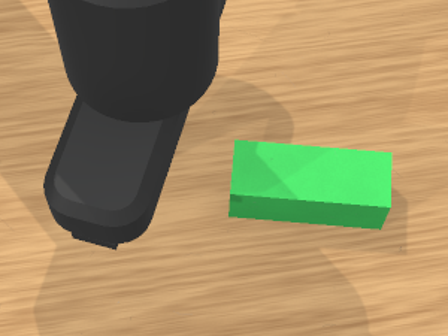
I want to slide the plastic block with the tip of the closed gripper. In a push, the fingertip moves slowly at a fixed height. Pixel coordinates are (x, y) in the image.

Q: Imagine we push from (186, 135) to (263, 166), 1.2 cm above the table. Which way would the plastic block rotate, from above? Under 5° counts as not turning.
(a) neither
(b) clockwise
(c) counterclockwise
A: a
